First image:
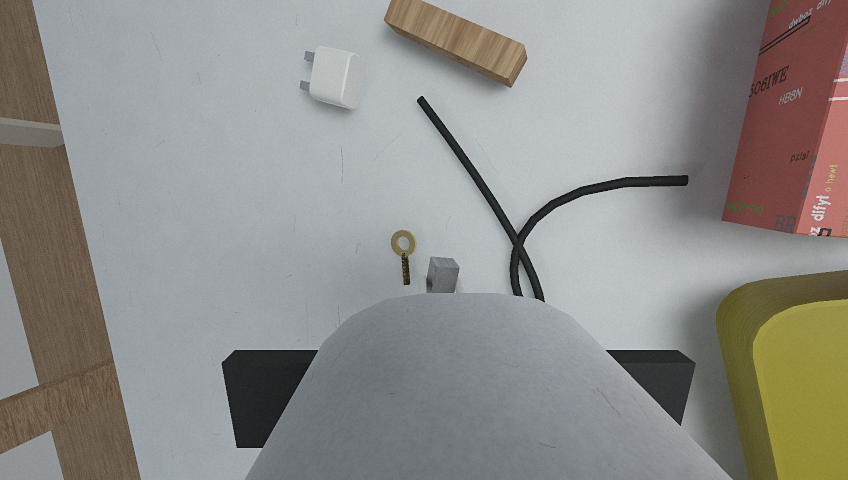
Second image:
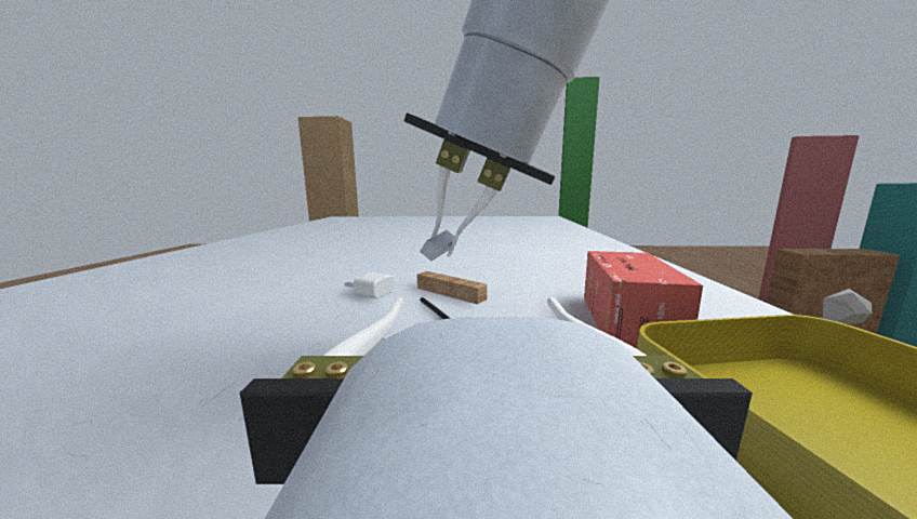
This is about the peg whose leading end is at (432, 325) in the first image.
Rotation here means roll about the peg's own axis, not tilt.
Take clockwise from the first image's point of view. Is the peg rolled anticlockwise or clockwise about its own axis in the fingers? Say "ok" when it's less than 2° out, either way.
anticlockwise
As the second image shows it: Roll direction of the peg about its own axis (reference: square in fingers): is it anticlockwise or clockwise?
clockwise
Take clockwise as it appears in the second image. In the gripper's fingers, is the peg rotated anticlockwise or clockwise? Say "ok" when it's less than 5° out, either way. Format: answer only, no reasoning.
clockwise
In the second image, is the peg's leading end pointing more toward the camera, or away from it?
toward
